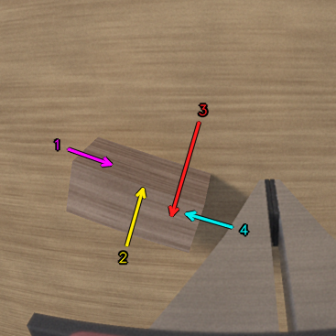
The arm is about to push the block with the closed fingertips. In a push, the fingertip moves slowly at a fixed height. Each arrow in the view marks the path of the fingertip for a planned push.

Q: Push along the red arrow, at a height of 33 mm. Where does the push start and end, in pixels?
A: From (198, 122) to (171, 215)

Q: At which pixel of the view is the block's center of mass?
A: (139, 192)

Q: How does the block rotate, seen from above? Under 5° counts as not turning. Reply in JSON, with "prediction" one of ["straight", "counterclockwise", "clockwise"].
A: {"prediction": "clockwise"}
